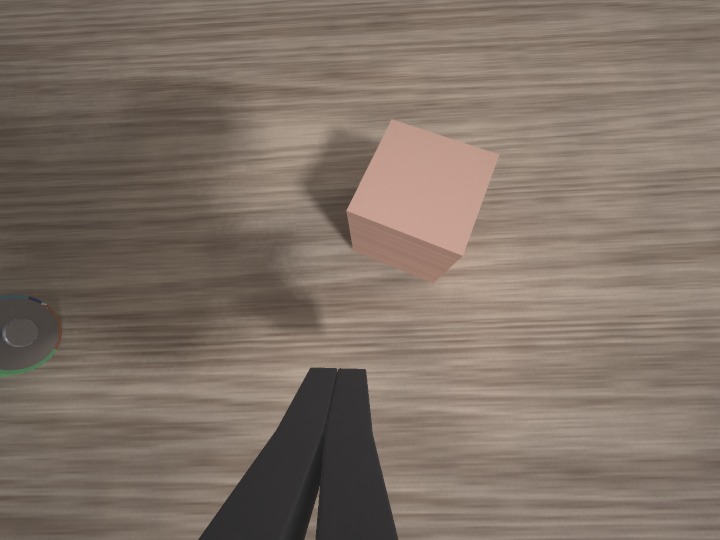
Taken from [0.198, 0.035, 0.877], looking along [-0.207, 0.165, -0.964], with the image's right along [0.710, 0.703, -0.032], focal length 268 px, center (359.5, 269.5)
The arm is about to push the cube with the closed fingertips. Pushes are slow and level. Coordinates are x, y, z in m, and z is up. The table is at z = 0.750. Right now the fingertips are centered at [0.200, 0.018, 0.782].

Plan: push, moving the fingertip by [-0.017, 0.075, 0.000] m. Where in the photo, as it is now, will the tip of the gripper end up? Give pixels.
[447, 204]

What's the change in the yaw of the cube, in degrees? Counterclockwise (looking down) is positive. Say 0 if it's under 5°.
34
